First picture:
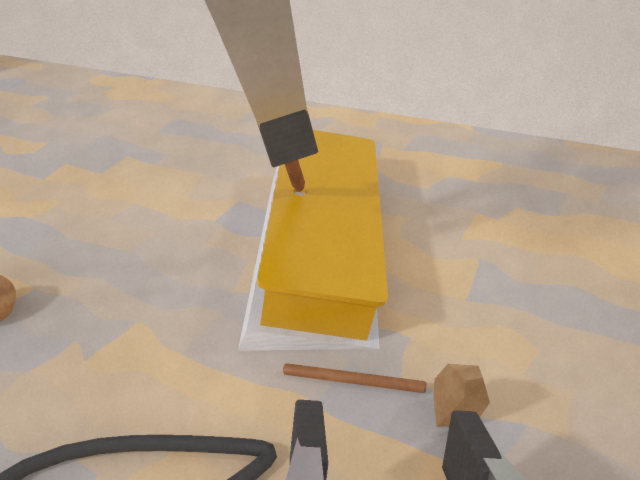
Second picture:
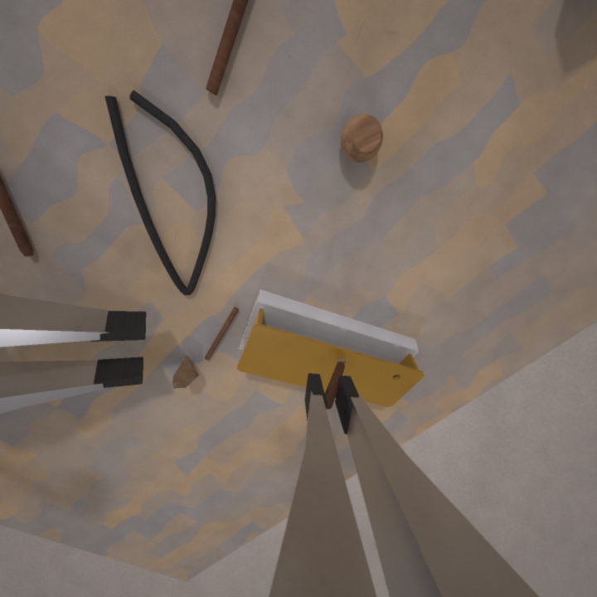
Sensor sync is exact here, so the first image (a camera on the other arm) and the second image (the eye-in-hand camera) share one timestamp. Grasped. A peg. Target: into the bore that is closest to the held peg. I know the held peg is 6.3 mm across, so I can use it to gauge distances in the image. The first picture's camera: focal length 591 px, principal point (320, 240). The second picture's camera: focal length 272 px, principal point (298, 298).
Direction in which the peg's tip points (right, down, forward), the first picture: [0.15, 0.47, 0.87]
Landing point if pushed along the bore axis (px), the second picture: (341, 361)
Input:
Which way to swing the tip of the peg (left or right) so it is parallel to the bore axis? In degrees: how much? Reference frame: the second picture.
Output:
Left, 12.2°
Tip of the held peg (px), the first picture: (299, 187)
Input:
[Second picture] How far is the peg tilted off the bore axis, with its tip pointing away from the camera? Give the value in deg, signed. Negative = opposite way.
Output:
29.1
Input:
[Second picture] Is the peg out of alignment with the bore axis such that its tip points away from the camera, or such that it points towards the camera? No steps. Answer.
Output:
Away
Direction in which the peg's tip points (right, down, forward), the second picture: [0.30, -0.18, 0.94]
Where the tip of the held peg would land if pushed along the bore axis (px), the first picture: (299, 191)
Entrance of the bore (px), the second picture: (341, 362)
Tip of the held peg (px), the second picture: (341, 364)
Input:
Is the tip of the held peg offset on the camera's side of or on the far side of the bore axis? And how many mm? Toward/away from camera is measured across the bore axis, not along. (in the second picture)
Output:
Camera's side, 0.7 mm
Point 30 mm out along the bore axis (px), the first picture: (309, 134)
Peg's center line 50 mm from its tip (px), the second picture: (328, 399)
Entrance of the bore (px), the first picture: (300, 191)
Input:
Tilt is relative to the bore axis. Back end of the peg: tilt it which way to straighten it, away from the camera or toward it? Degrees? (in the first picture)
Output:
Away from the camera, 27.6°
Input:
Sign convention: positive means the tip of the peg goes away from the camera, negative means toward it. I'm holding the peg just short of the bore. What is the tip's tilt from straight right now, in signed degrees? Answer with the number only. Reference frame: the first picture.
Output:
27.6
